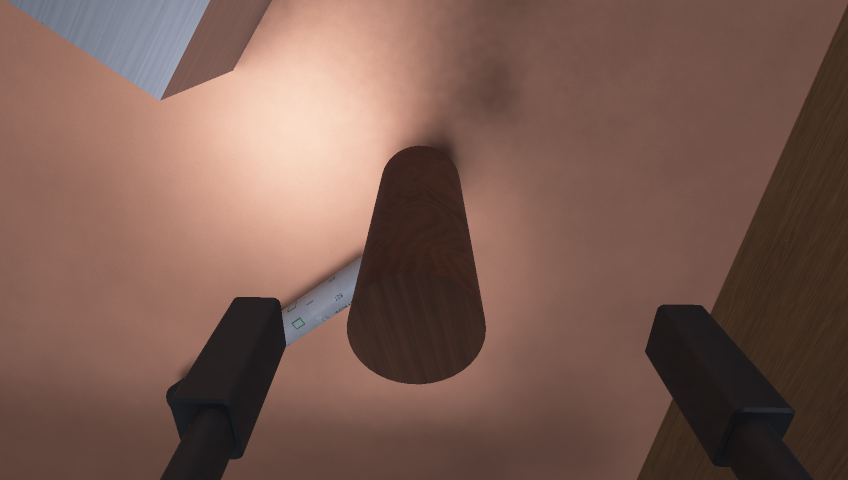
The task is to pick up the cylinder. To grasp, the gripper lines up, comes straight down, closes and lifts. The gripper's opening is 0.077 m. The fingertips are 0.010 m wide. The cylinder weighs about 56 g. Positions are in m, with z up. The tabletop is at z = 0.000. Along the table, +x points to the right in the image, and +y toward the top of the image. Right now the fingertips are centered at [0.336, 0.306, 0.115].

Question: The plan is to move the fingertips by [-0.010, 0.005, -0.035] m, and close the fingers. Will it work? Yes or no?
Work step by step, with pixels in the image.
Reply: Open fingertips: [278, 228] and [563, 233]
Their height above the table: 0.080 m
Way in: clear.
The fingers overlap it by 0.022 m from their tips.
They meet a corner or a slope.
That's too steep for friction to hold.
Answer: No
